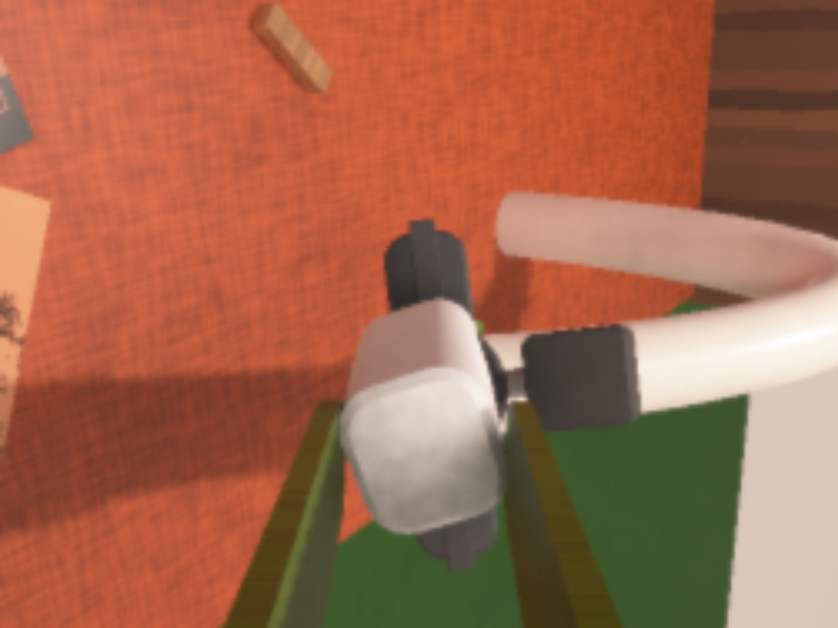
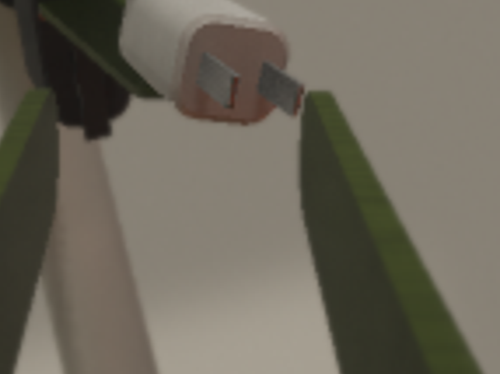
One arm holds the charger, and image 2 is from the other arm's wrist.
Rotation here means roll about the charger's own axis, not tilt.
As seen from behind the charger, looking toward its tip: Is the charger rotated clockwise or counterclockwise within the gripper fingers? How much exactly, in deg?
Counterclockwise, 19°
